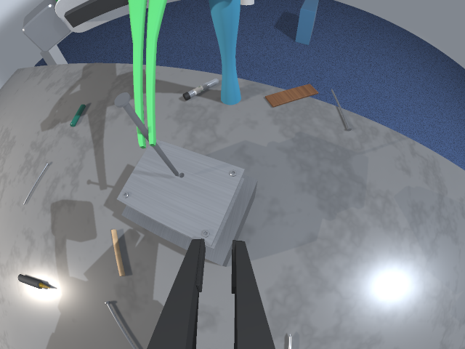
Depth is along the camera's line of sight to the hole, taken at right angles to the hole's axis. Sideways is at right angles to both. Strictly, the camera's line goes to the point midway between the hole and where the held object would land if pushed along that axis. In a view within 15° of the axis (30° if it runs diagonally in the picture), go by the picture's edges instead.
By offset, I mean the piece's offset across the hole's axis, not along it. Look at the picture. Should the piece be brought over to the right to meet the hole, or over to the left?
right

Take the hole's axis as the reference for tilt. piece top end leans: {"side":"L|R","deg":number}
{"side":"L","deg":3.1}

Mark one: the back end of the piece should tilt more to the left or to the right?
right

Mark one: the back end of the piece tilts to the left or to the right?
left

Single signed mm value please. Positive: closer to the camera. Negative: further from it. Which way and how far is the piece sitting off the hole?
1.5

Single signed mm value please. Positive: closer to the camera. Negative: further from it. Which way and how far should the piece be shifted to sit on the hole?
-1.5

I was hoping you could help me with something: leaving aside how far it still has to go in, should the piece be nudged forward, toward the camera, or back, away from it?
back

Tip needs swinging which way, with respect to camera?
Toward the camera.
